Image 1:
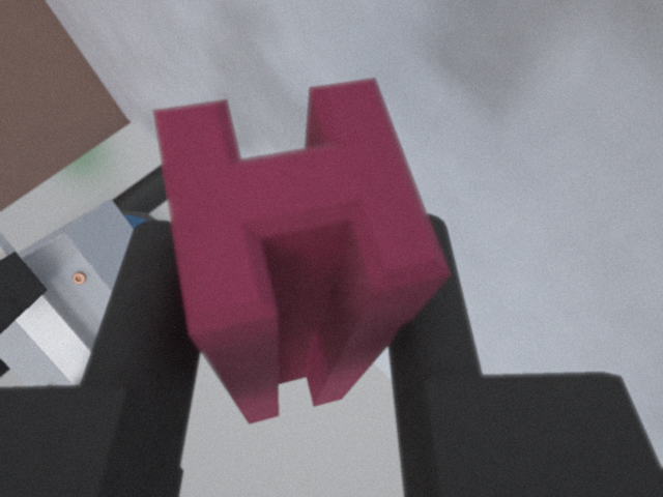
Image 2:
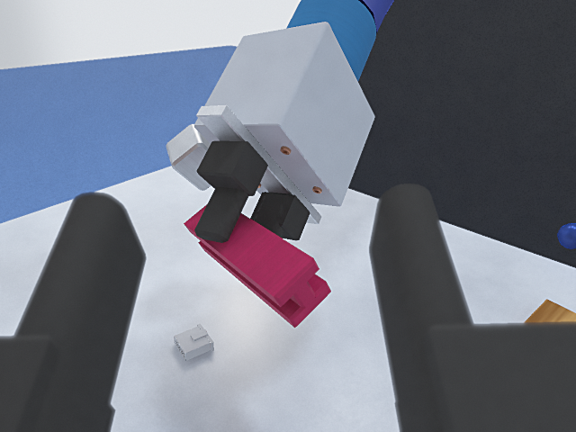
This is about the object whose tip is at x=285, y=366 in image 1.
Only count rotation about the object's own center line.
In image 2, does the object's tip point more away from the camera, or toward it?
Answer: Toward
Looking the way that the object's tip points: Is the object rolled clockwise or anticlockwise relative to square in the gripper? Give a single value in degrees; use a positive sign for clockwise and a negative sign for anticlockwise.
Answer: -14
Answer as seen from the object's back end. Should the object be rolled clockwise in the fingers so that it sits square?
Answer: Yes
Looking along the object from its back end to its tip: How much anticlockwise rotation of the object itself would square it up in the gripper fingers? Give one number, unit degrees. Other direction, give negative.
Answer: -14
